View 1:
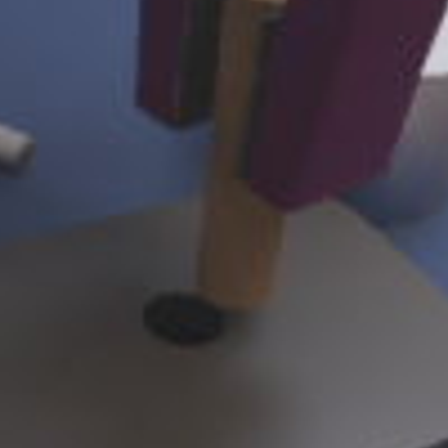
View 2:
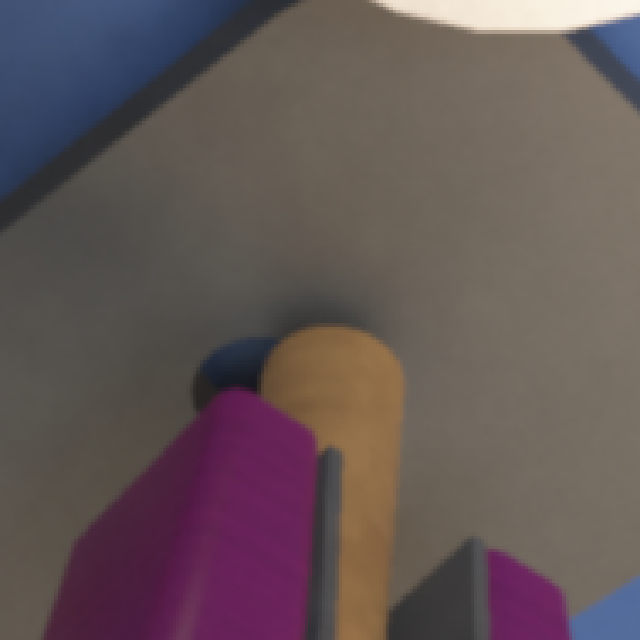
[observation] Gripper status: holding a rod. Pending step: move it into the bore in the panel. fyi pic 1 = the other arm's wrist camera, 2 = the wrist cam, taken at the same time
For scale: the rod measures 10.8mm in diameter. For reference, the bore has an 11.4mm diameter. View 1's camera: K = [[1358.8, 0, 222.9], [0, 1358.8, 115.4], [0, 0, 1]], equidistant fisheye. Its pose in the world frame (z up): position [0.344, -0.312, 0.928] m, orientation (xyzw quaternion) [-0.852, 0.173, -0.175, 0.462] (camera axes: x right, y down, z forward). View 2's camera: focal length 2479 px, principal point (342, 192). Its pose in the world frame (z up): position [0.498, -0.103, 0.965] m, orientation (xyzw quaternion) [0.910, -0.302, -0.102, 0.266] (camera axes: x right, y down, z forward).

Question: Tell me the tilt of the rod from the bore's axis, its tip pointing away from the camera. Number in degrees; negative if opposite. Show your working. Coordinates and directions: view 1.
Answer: Tip at (234, 284)
30 mm back along its center line: (259, 92)
If it were straight, that would be at (269, 93)
The difference has a component of 0.2 px away from the camera
At about 4.03 px/mm, that's 0.2 / 4.03 = 0.0 mm
Its rear end leans asin(0.0 / 30) = 0° that way
Final answer: 0
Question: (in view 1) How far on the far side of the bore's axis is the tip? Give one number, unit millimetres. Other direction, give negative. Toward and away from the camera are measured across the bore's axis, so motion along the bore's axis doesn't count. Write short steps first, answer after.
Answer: View 1: tip at (234, 284), bore at (184, 319)
View 2: tip at (333, 383), bore at (264, 395)
Let g be the gap along the axis, d the offset away from view 1's camera, and s the offset to the right in view 1
s ≈ 5.8 mm
In view 1 it looks 5.6 mm out along the axis: 0.77 g + 0.64 d - 0.01 s = 5.6
In view 2 it looks -1.3 mm out along the axis: 0.61 g - 0.78 d - 0.12 s = -1.3
Solving: g = 4.1 mm, d = 4.0 mm
Final answer: 4.0
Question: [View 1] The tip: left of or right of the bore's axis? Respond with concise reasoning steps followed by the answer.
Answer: Tip at (234, 284), bore at (184, 319)
Gap along the axis ≈ 4.1 mm
Pushed straight in, it lands at (229, 308)
Its miss has a component of 43.3 px right
Scale that way ≈ 7.4 px/mm
Offset = 43.3 / 7.4 = 5.9 mm
Final answer: right
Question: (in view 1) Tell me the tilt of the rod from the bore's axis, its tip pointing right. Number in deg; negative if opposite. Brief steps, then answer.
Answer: Tip at (234, 284)
30 mm back along its center line: (259, 92)
If it were straight, that would be at (269, 93)
The difference has a component of 10.3 px left
At about 8.15 px/mm, that's 10.3 / 8.15 = 1.3 mm
Its rear end leans asin(1.3 / 30) = 2° that way, so its tip points right
Final answer: 2
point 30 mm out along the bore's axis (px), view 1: (214, 130)
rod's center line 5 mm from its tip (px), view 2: (329, 424)
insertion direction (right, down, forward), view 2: [0.02, -0.55, 0.84]
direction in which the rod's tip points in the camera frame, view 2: [0.07, -0.55, 0.84]
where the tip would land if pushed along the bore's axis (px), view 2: (335, 351)
